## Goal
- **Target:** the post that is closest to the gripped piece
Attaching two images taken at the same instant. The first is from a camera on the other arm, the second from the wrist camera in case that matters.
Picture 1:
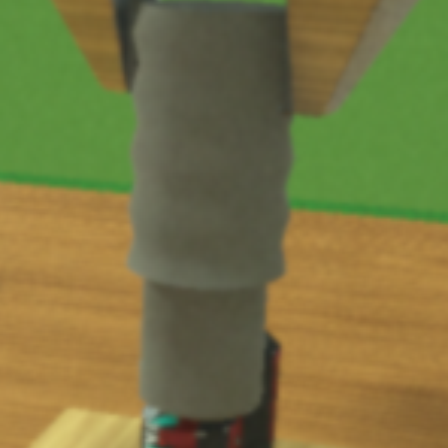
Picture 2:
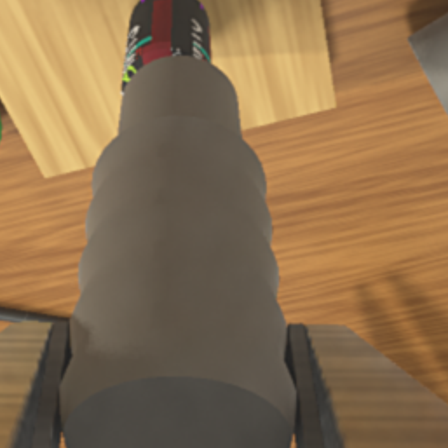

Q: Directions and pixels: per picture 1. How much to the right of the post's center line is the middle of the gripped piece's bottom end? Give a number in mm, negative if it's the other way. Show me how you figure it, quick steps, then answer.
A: Leading end at [199, 396], post at [190, 403]
Gap along the axis ≈ 2.2 mm
Pushed straight on, it lands at [198, 408]
Its miss has a component of 8.5 px to the right
Scale that way ≈ 5.67 px/mm
Offset = 8.5 / 5.67 = 1.5 mm
=> 1.5
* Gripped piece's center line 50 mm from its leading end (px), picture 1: [214, 112]
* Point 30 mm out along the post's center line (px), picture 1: [198, 240]
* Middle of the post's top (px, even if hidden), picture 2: [167, 96]
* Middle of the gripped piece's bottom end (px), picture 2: [179, 108]
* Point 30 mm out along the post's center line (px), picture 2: [163, 203]
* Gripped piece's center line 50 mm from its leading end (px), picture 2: [178, 322]
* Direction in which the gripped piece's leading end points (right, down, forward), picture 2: [0.01, -0.70, 0.71]
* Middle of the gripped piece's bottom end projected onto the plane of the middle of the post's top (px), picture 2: [179, 101]

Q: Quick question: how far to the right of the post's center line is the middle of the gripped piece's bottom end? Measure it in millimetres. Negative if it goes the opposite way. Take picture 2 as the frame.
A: 2.3
